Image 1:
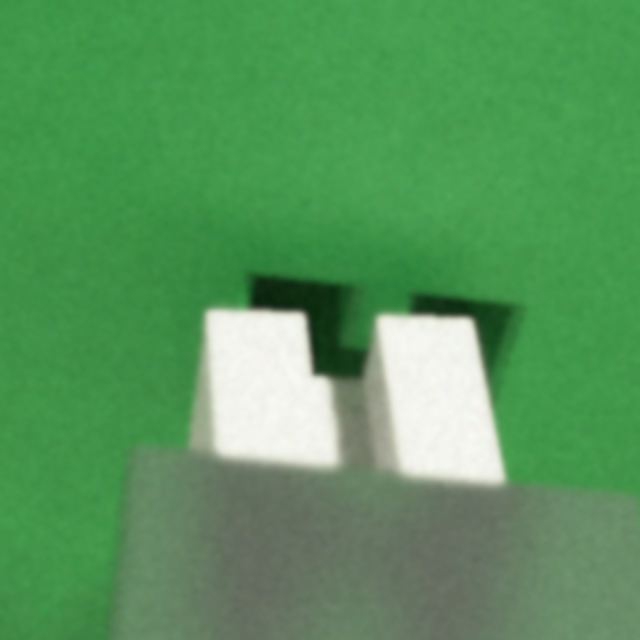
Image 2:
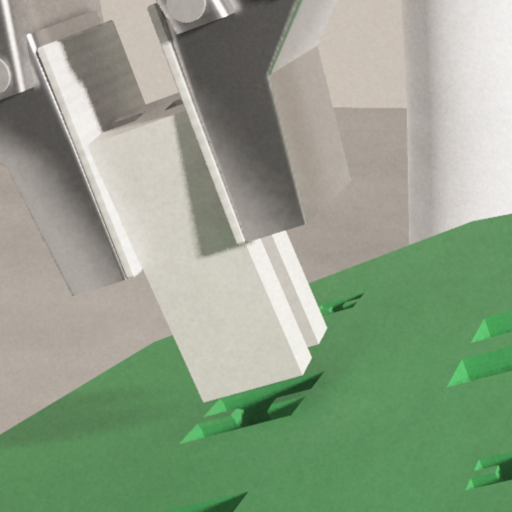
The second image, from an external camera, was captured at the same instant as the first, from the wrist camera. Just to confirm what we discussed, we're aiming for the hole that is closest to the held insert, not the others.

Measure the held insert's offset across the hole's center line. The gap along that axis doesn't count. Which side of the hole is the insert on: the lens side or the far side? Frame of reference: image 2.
the far side
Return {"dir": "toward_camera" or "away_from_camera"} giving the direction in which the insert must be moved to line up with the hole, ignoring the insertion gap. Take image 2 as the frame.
{"dir": "toward_camera"}
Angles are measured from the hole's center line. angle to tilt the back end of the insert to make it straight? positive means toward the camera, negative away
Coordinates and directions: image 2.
-5°
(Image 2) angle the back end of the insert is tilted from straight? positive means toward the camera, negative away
+5°
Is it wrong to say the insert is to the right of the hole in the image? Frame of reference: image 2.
No
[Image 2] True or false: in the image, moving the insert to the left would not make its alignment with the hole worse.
True
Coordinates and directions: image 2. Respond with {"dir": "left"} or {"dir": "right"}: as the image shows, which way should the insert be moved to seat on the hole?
{"dir": "left"}
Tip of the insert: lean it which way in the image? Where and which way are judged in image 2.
Left
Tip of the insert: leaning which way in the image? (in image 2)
Right
